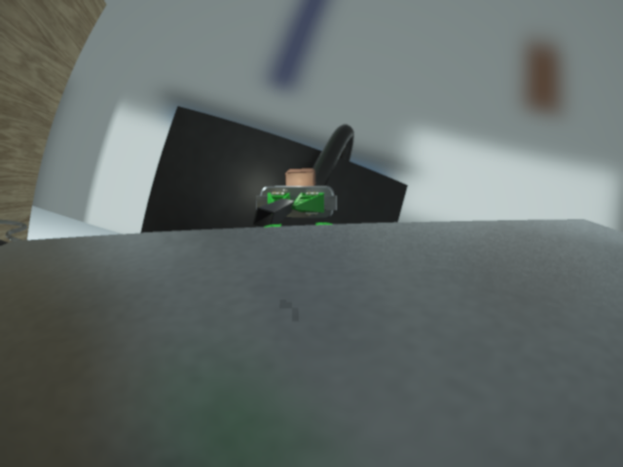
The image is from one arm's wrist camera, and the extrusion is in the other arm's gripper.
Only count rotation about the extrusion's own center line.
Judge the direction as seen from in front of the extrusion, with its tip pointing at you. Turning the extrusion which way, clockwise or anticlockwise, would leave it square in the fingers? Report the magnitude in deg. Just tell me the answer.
Anticlockwise, 16 deg
